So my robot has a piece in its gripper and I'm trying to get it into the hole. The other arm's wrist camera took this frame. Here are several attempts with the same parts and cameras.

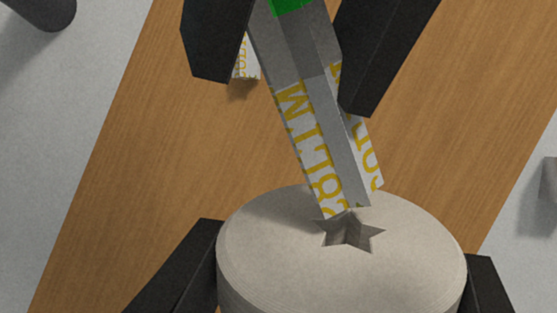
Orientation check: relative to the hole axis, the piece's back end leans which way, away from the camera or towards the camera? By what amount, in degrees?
Away, 2.5°

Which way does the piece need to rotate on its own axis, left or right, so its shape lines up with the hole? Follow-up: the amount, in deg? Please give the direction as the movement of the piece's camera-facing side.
Left, 2.9°

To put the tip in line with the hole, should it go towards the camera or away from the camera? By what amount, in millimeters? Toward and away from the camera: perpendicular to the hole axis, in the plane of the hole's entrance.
Towards, 2.3 mm

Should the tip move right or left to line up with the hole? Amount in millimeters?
Right, 0.9 mm

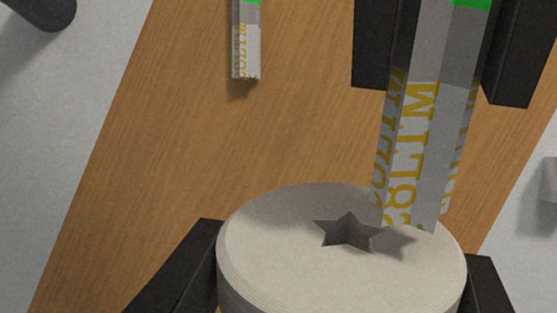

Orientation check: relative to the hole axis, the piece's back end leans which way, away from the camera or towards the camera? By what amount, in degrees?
0.0°

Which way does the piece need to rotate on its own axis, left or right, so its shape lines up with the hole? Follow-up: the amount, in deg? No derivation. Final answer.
Right, 2.4°

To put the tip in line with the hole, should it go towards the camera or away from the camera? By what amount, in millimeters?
Away, 4.5 mm

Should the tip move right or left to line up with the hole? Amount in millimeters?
Left, 13.0 mm

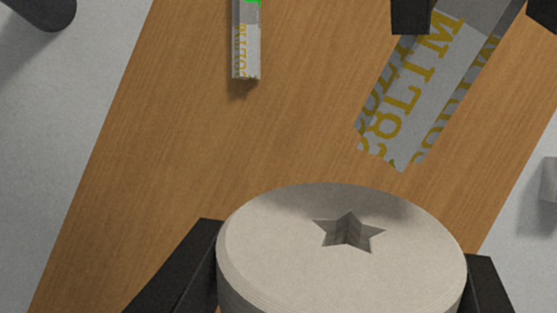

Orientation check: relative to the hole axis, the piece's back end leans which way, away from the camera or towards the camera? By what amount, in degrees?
Towards, 0.8°

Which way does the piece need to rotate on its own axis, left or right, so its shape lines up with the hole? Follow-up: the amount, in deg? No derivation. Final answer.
Right, 10.2°

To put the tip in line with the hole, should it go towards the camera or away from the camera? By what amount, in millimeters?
Towards, 2.6 mm

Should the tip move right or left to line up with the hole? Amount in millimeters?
Left, 5.7 mm

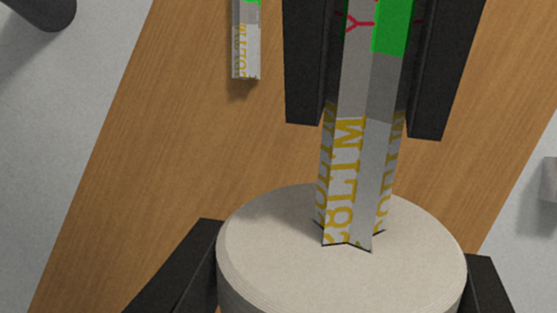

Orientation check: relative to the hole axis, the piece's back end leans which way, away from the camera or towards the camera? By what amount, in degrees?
0.0°

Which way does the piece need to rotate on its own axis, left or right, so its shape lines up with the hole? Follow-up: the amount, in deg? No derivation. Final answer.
0.0°

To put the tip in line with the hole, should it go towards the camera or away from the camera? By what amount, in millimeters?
0.0 mm

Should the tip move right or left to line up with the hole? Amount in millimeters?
0.0 mm

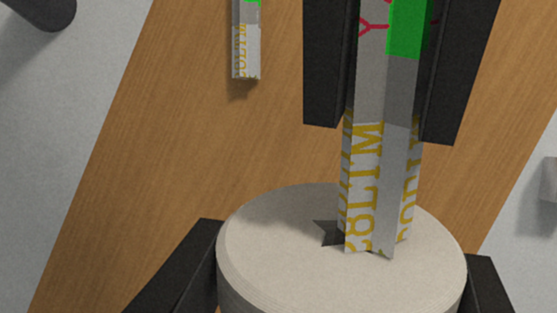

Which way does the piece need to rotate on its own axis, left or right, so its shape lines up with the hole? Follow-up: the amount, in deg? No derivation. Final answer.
Right, 4.4°

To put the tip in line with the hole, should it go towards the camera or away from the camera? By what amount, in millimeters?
Away, 2.6 mm

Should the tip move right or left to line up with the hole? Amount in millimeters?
Left, 6.1 mm

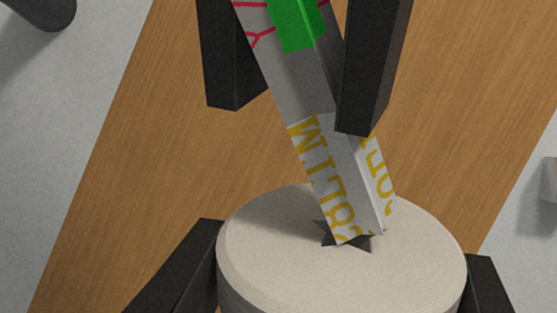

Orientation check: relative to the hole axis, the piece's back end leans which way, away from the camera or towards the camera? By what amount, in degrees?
Towards, 4.6°

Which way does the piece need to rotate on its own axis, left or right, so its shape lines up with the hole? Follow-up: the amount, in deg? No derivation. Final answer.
Right, 1.8°

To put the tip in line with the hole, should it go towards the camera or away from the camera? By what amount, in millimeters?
Away, 0.7 mm

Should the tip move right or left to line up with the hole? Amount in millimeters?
Left, 3.2 mm

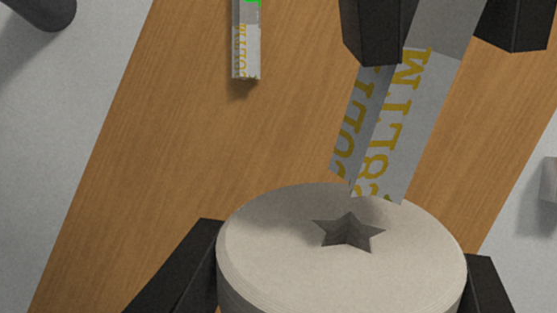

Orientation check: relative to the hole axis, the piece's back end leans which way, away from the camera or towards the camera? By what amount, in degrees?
Towards, 0.3°

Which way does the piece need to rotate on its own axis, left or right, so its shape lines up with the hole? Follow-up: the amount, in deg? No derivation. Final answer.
Left, 13.7°

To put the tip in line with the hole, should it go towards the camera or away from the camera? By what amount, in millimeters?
Away, 5.2 mm

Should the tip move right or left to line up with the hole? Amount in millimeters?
Left, 3.1 mm
